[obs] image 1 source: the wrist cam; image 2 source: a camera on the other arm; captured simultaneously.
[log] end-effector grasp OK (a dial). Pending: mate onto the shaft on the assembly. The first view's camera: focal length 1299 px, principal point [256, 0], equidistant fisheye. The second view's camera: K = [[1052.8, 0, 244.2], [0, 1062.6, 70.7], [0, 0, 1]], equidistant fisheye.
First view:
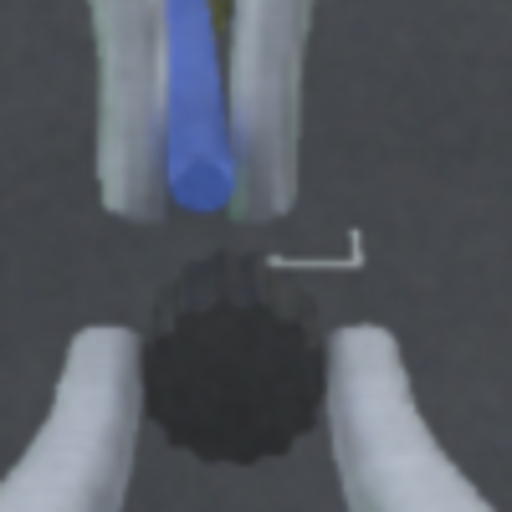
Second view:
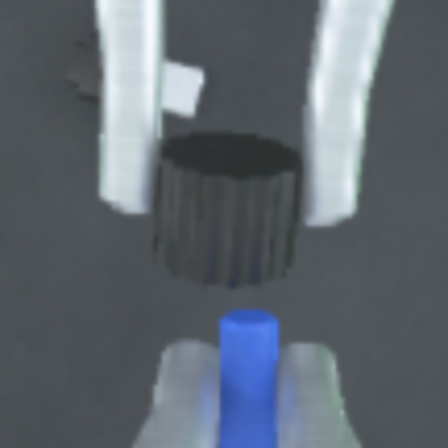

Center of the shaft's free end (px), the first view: [202, 185]
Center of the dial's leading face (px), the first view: [233, 327]
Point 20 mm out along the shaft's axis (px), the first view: [212, 277]
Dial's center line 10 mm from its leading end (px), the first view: [233, 366]
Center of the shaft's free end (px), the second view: [248, 316]
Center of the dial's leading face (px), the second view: [223, 257]
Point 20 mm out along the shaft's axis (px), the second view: [250, 151]
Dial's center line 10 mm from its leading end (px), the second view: [228, 187]
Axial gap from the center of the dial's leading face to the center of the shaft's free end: 2.4 mm
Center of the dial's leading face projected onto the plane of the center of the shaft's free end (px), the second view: [223, 275]
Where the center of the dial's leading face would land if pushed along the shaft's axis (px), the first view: [232, 316]

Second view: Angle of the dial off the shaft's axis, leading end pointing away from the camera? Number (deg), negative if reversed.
+8

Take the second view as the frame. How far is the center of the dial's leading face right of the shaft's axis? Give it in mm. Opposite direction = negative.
-3.3

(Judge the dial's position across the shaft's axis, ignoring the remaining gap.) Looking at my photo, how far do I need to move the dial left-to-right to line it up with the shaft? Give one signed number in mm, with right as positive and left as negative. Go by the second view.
+3.3 mm

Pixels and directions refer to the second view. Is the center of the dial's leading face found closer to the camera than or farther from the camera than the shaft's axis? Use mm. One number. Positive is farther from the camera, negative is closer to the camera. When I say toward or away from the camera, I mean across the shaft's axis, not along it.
+16.1

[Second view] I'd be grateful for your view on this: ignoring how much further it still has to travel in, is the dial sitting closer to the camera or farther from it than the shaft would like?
farther

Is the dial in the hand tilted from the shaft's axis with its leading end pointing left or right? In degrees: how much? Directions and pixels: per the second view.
Left, 4 deg

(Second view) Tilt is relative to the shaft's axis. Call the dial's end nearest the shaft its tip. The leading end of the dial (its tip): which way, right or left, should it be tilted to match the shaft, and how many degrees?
Right, 4°
